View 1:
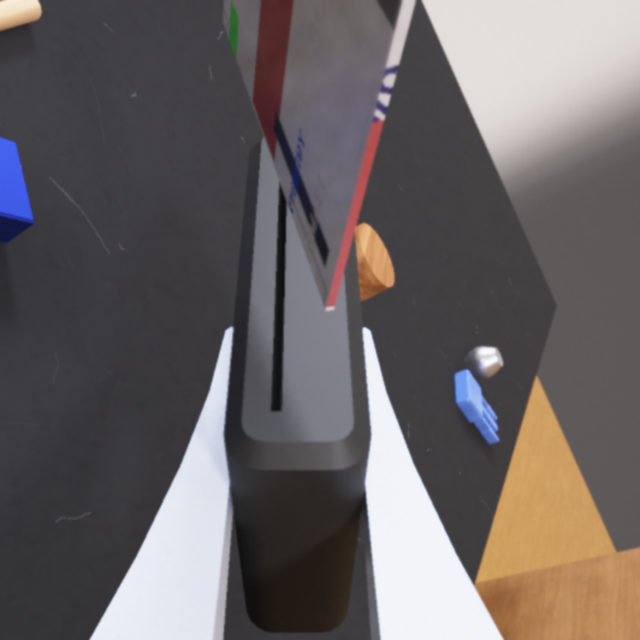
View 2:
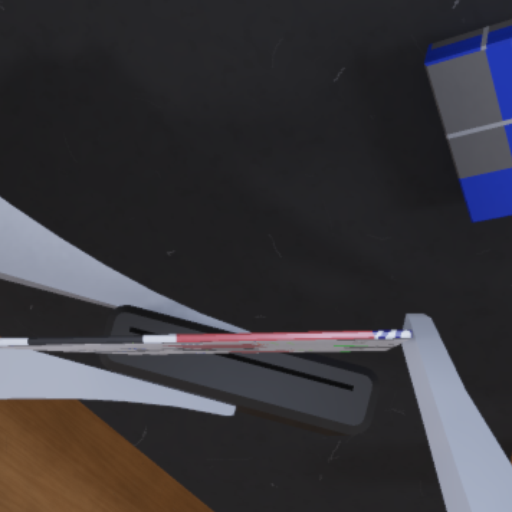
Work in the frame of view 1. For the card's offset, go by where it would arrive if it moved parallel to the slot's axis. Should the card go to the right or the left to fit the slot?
It should go to the right.
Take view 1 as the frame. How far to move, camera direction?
3.7 mm toward the camera.
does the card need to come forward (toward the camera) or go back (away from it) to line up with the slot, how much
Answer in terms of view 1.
forward, 3.7 mm
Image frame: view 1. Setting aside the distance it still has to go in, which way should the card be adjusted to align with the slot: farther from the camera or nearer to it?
Nearer
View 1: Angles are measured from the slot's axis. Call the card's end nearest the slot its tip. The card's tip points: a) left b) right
a
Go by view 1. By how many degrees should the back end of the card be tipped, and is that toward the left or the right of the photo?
7°, toward the left.
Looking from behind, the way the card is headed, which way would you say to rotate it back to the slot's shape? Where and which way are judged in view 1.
Clockwise.
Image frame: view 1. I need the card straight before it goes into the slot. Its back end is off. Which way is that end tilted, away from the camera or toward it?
Toward the camera.
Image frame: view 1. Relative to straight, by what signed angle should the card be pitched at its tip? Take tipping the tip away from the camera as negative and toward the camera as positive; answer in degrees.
+7°
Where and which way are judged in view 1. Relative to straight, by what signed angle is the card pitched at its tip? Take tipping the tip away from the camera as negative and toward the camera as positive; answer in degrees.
-7°
